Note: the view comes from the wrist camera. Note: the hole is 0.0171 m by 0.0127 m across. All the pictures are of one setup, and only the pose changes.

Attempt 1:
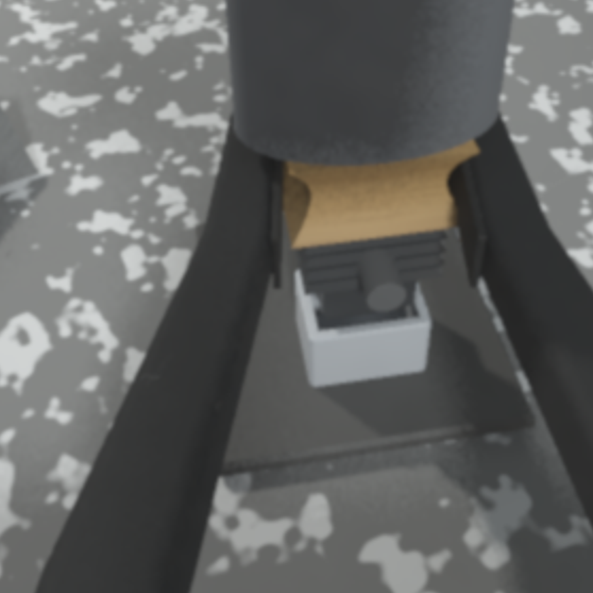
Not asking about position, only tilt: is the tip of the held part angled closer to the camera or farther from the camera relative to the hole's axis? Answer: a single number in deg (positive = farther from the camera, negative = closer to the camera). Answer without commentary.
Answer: 0
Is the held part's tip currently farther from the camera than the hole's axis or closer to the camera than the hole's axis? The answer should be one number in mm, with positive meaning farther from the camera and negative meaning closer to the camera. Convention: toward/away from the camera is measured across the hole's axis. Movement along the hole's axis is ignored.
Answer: -0.4
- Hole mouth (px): (361, 294)
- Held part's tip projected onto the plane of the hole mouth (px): (360, 296)
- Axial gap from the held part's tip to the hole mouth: 0.7 mm

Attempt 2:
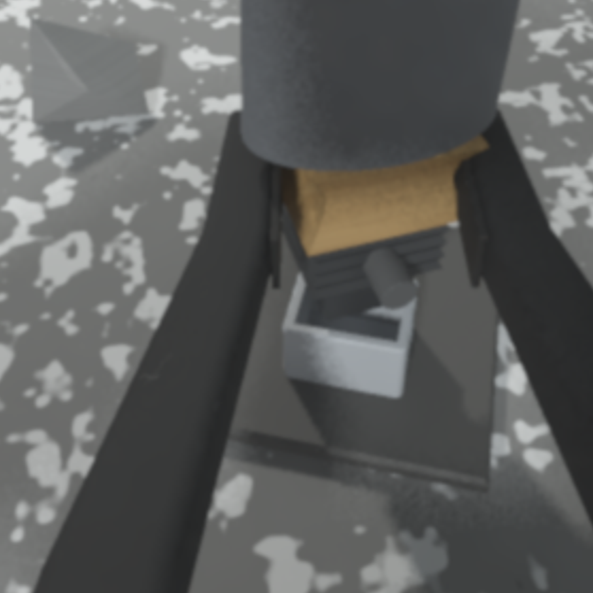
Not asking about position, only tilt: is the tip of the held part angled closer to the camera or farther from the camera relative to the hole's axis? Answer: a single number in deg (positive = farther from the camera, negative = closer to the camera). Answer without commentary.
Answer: 0
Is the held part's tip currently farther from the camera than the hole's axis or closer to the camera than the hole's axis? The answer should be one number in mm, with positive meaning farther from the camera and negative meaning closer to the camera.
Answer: 2.1
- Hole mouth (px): (352, 303)
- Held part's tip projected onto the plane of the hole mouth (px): (354, 293)
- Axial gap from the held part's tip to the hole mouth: 0.5 mm

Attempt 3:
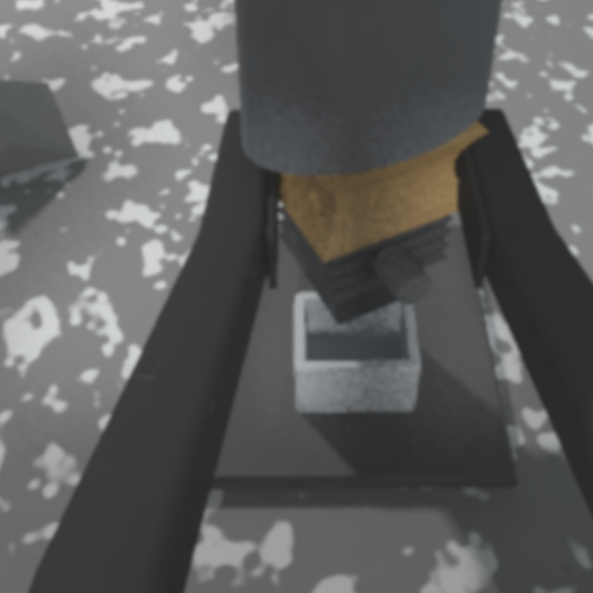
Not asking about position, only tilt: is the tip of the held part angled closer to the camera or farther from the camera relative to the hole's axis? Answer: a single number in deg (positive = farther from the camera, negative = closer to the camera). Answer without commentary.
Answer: -2
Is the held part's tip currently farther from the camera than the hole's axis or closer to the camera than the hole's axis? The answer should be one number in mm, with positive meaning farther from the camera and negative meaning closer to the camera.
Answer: 4.3
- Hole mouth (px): (355, 328)
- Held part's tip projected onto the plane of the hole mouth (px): (359, 308)
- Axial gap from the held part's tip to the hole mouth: 4.0 mm

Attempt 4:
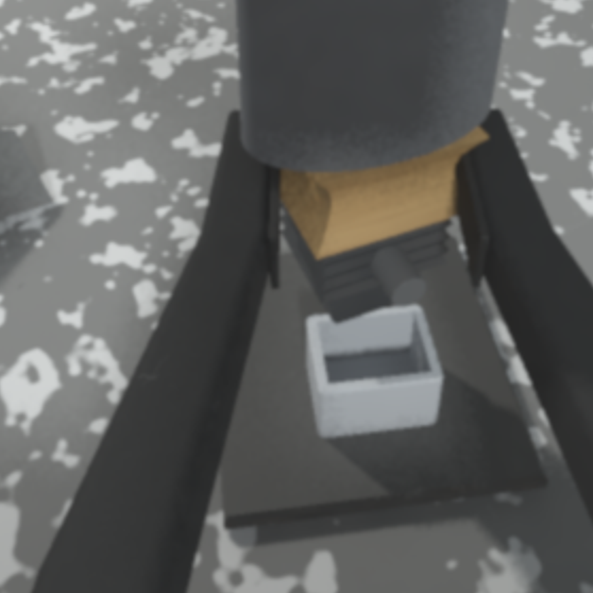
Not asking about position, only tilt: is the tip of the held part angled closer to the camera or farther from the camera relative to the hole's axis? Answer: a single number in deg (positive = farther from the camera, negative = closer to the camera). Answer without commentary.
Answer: 0
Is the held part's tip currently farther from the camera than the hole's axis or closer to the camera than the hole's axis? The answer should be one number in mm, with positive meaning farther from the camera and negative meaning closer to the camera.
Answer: 5.9
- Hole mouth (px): (372, 346)
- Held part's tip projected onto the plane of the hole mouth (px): (357, 317)
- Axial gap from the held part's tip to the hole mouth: 6.0 mm
